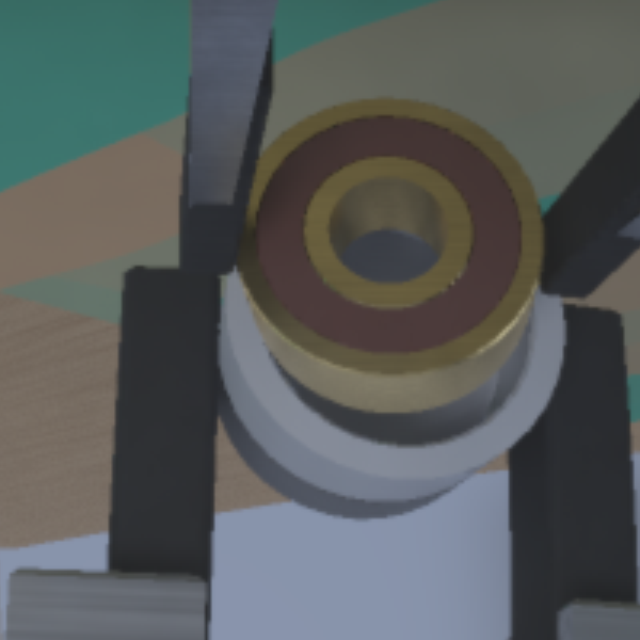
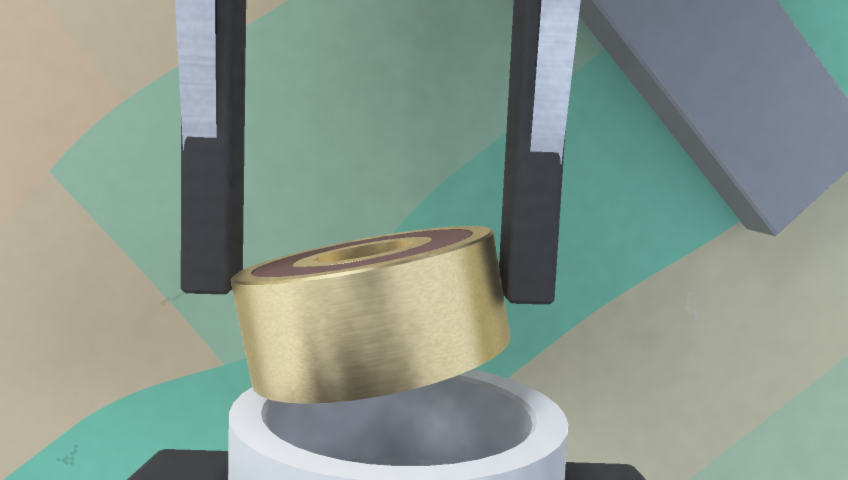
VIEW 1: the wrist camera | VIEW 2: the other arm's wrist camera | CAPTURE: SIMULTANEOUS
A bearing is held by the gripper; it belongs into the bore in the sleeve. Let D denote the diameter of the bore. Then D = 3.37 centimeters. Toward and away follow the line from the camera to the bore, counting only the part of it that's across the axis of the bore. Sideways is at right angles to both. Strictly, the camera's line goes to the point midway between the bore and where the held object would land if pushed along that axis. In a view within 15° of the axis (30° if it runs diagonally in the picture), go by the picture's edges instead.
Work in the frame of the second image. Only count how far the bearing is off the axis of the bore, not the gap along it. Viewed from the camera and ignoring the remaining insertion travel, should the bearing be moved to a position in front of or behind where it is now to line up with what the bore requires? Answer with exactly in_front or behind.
in_front

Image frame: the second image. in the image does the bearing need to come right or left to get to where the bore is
right

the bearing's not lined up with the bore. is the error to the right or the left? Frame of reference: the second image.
to the left

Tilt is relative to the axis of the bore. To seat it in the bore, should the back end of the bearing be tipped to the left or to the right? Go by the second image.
right

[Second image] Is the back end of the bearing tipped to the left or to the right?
left

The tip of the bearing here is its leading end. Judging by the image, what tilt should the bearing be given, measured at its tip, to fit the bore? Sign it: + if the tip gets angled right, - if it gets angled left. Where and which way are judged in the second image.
-12°
